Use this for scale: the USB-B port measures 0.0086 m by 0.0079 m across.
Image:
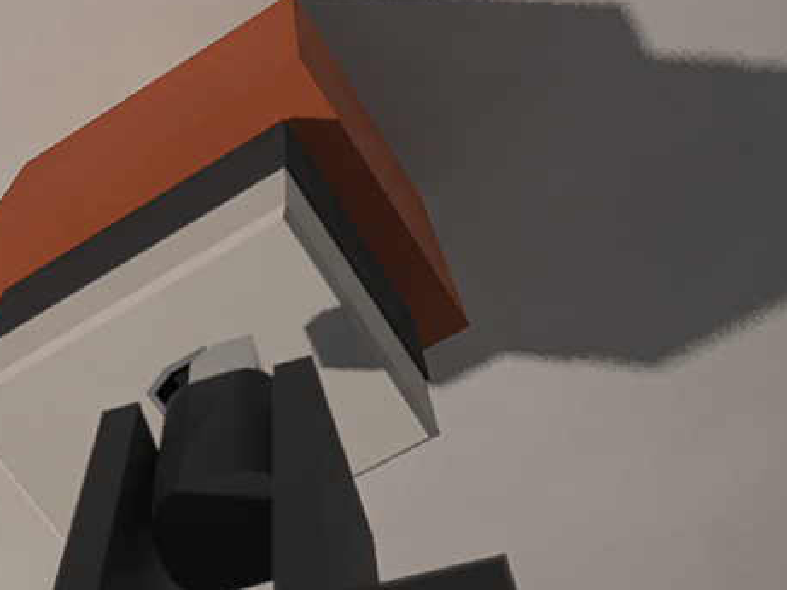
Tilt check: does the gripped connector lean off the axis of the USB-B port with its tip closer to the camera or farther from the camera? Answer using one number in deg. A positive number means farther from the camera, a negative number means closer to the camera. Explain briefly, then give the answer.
Tip at (230, 375)
30 mm back along its center line: (228, 511)
If it were straight, that would be at (218, 542)
The difference has a component of 30.7 px closer to the camera
At about 9.99 px/mm, that's 30.7 / 9.99 = 3.1 mm
Its rear end leans asin(3.1 / 30) = 6° that way, so its tip points farther from the camera
=> 6
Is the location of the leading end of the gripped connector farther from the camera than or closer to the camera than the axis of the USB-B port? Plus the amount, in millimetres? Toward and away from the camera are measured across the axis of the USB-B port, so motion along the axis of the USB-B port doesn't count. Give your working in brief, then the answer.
Tip at (230, 375), USB-B port at (195, 396)
Gap along the axis ≈ 10.9 mm
Pushed straight in, it lands at (234, 331)
Its miss has a component of 69.1 px closer to the camera
Scale that way ≈ 7.43 px/mm
Offset = 69.1 / 7.43 = 9.3 mm
=> 9.3 mm closer
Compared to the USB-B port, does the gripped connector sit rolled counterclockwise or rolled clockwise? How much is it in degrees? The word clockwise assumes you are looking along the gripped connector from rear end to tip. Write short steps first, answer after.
Across its tip, its midline runs from (199, 384) to (262, 365)
Matched to the USB-B port, that would run from (202, 391) to (259, 358)
So it's rolled about 15° clockwise
=> 15° clockwise
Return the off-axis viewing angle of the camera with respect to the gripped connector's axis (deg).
22
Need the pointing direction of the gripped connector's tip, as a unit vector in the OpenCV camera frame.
[0.04, -0.25, 0.97]
